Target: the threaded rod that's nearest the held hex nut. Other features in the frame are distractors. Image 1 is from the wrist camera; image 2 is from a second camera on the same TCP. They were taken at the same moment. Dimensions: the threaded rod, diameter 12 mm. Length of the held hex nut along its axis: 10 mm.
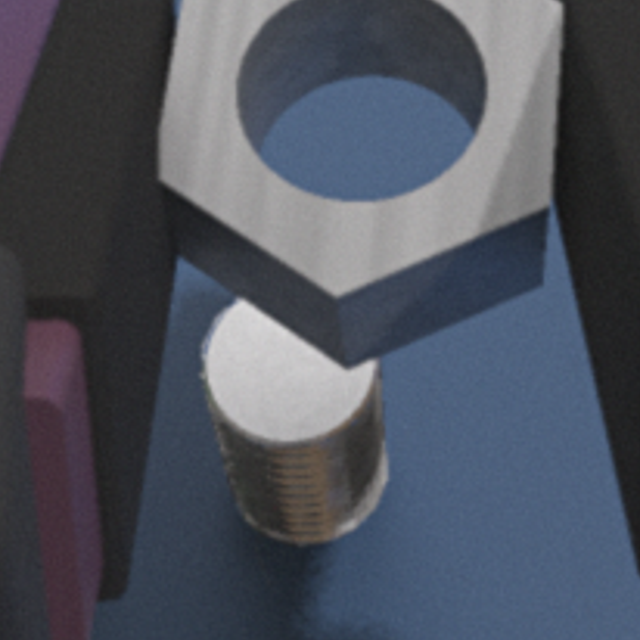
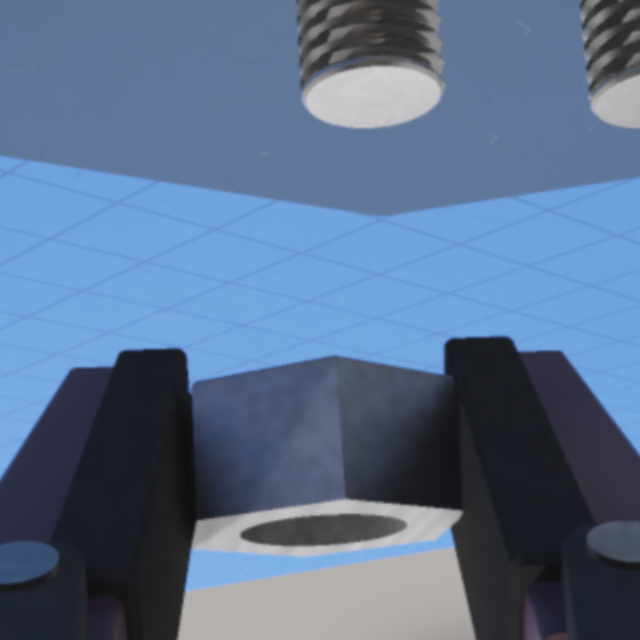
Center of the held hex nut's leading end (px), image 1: (369, 178)
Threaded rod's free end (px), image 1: (290, 360)
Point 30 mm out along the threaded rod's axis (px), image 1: (254, 130)
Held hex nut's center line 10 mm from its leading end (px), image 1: (361, 89)
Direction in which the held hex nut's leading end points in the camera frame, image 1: [0.06, 0.50, 0.86]
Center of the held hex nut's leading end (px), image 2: (315, 399)
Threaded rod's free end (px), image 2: (373, 98)
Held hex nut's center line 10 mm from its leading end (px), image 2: (323, 528)
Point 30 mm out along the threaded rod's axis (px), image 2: (395, 462)
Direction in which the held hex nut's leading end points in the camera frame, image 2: [-0.06, -0.96, 0.28]
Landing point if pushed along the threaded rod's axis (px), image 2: (300, 100)
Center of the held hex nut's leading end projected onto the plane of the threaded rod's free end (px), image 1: (380, 361)

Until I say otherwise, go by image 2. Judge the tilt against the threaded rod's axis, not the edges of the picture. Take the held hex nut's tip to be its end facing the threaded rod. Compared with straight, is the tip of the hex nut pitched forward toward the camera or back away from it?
The tip is pitched back away from the camera.

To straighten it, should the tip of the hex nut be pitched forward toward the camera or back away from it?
The tip should be pitched forward toward the camera.
